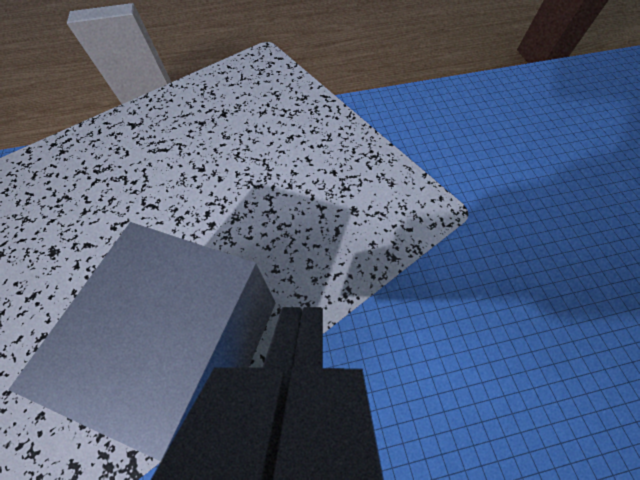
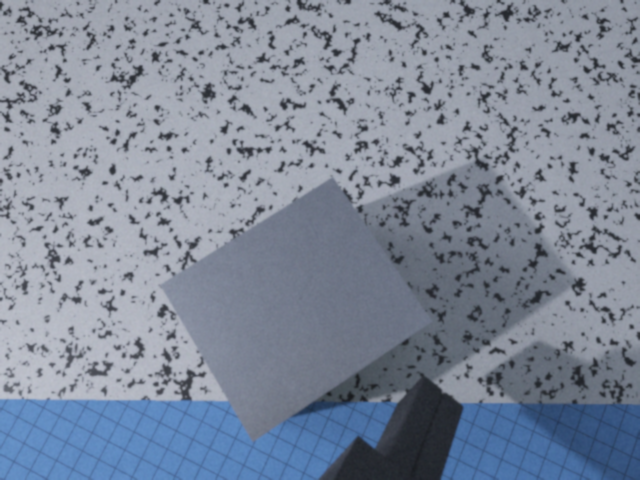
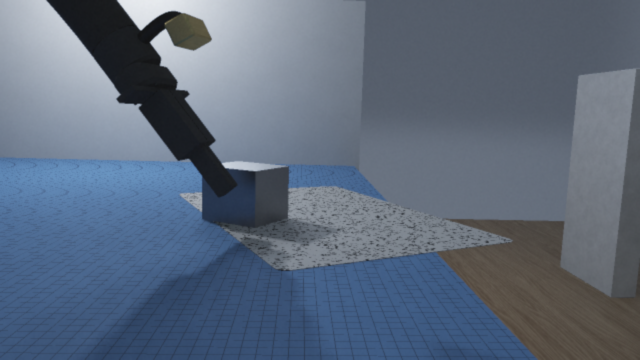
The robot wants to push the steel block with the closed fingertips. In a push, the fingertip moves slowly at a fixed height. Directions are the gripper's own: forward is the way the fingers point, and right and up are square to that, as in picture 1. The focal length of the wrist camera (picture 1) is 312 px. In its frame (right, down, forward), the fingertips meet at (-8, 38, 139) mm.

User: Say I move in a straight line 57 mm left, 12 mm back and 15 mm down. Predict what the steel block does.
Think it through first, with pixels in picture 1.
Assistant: The push goes from (302, 325) to (164, 371).
In picture 1, it goes mostly left.
The center of mass is at (175, 335). Projected to the push's height, it's at (165, 331).
The push's line passes below the center of mass.
Pushing left, below the center of mass, turns it clockwise.
Answer: It slides, and turns clockwise by about 20° (seen from above).
